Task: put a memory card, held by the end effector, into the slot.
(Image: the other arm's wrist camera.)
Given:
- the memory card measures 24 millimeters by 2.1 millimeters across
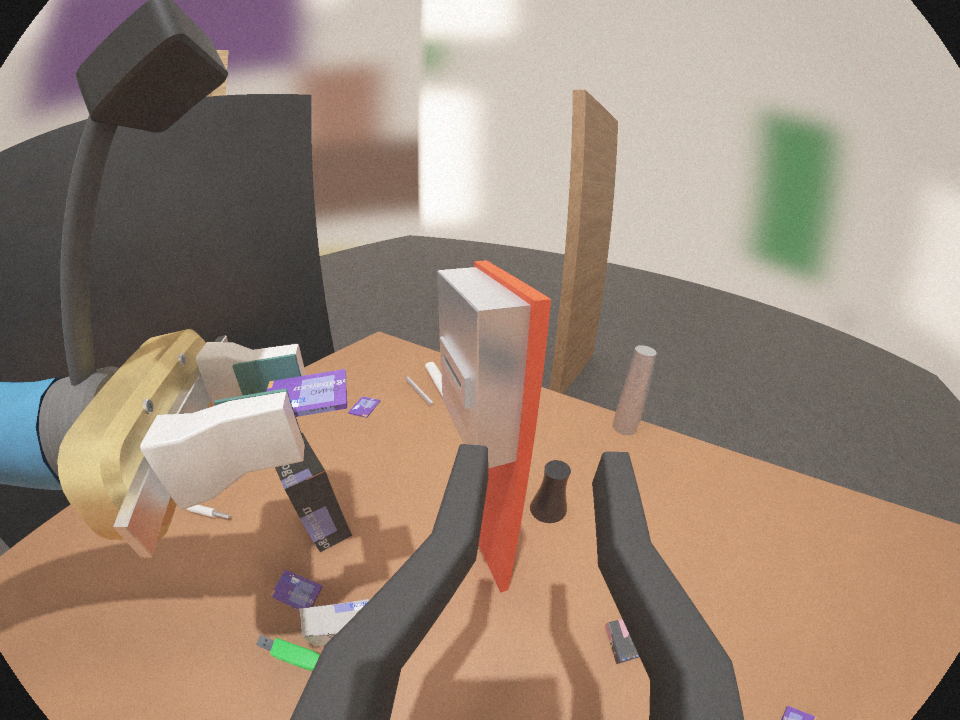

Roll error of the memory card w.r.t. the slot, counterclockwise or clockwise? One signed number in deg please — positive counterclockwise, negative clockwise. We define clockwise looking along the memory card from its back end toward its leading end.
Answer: 0

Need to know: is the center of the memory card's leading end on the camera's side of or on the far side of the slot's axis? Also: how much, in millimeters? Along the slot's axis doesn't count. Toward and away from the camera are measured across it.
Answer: 0 mm

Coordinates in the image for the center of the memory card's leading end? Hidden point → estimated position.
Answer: (346, 387)

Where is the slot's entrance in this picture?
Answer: (451, 370)

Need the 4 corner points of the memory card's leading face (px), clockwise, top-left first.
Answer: (345, 368), (346, 373), (347, 408), (346, 403)

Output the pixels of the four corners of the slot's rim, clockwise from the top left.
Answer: (442, 352), (460, 383), (460, 389), (443, 358)

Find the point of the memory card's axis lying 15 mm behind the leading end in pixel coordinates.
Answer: (307, 393)

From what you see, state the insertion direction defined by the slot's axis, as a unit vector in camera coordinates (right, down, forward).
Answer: [0.94, -0.15, 0.30]

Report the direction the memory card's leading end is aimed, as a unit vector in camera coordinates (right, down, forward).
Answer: [0.94, -0.15, 0.30]

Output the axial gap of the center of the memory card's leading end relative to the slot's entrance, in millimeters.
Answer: 40

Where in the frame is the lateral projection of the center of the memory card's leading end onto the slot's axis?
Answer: (346, 387)

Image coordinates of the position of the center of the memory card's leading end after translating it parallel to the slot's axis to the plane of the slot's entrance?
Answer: (451, 370)
